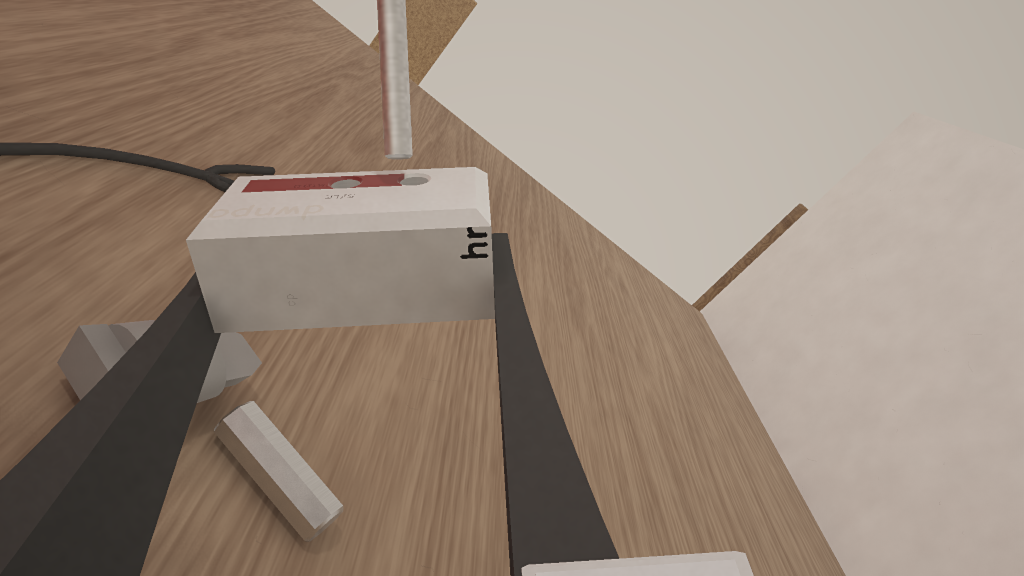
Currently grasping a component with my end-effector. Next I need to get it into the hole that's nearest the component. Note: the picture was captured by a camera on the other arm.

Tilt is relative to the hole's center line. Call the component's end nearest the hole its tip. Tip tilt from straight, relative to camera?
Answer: 24° toward the camera.
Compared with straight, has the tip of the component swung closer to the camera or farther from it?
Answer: closer
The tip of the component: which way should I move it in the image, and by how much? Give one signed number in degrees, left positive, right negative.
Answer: -4°
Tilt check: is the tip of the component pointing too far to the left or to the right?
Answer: left
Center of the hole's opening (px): (414, 179)
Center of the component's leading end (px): (398, 158)
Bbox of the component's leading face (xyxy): [387, 157, 409, 159]
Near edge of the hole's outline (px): (414, 184)
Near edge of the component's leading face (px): (398, 157)
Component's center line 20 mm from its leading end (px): (392, 24)
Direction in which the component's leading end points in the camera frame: [0.03, 0.99, 0.11]
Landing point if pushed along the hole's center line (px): (401, 179)
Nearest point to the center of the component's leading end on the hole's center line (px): (411, 158)
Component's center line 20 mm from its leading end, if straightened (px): (382, 20)
